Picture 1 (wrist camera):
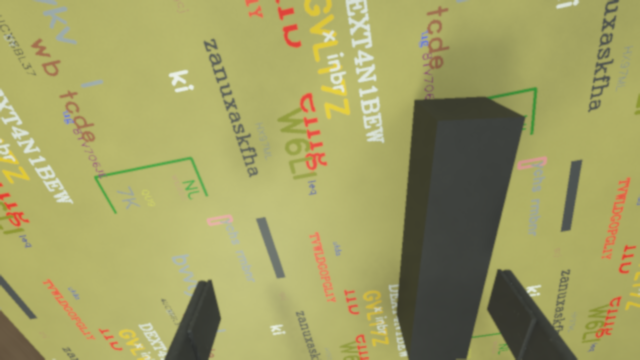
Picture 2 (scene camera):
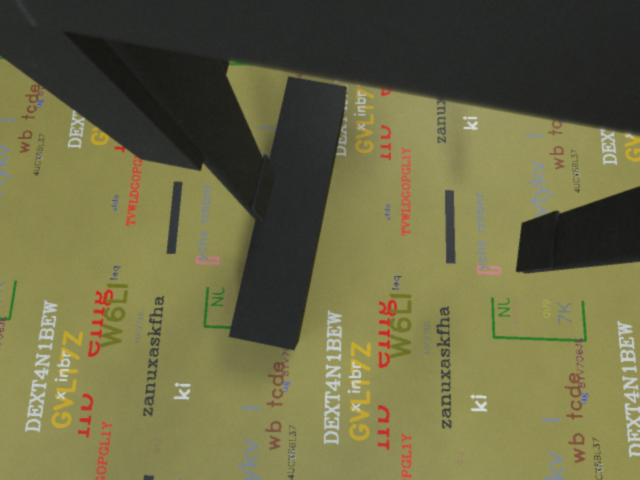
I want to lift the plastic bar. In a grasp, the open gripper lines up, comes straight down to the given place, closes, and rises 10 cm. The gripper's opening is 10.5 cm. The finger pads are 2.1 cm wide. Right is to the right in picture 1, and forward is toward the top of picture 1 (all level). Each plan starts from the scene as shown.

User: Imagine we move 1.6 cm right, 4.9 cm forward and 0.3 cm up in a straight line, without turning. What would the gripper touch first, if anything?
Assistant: Nothing

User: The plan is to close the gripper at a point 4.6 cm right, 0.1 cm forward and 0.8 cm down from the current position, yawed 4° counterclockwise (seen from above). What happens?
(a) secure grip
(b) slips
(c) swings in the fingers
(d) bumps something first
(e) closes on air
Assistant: e

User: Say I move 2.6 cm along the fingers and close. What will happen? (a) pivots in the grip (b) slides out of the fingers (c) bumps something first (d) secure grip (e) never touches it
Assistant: c

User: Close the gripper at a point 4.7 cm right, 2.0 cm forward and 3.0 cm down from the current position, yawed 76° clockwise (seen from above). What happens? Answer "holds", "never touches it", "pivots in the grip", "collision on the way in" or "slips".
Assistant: collision on the way in

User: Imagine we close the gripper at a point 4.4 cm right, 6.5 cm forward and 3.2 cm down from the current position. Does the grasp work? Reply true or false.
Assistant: true

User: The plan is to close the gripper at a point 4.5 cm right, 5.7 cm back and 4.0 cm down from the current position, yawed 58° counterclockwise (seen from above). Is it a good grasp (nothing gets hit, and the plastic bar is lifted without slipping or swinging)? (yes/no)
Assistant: no

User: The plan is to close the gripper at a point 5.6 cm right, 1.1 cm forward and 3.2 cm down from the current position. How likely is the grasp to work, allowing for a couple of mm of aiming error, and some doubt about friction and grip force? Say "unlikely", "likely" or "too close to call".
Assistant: likely
